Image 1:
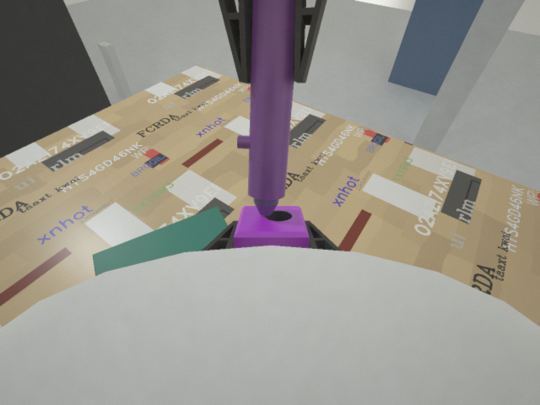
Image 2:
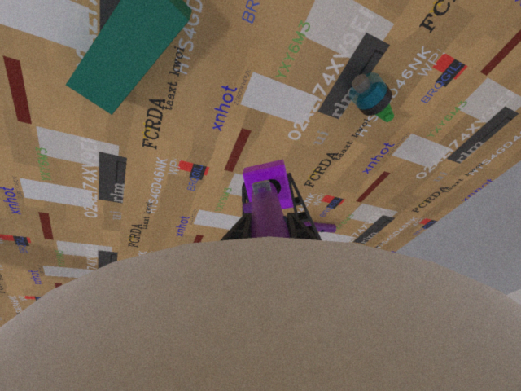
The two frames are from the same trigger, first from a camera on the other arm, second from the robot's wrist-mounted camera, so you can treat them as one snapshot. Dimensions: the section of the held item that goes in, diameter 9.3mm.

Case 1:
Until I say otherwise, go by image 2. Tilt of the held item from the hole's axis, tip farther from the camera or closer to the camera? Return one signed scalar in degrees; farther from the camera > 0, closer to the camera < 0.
0
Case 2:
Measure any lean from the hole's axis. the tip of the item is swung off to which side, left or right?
left
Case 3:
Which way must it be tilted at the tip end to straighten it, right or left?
right
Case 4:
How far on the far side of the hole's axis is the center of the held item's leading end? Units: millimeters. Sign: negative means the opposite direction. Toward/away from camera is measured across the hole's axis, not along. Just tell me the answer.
0
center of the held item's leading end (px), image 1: [265, 213]
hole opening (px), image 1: [278, 215]
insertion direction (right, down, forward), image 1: [0.00, 0.95, 0.33]
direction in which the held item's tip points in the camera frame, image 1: [-0.06, 0.94, 0.34]
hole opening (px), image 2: [272, 187]
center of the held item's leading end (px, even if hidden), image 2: [263, 188]
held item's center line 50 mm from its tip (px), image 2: [268, 226]
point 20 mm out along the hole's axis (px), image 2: [272, 199]
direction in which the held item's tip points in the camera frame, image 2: [-0.03, -0.30, 0.95]
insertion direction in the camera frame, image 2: [0.02, -0.30, 0.95]
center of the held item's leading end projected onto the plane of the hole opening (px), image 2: [263, 188]
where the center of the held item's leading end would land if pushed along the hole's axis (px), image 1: [265, 214]
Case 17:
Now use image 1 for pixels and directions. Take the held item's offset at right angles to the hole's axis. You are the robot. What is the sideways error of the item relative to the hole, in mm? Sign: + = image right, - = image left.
-5 mm
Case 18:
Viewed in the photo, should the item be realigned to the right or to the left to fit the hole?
Right
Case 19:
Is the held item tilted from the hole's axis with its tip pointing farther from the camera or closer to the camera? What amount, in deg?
farther, 1°
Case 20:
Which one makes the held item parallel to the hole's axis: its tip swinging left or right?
right
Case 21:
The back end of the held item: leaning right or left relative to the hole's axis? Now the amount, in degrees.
right, 3°
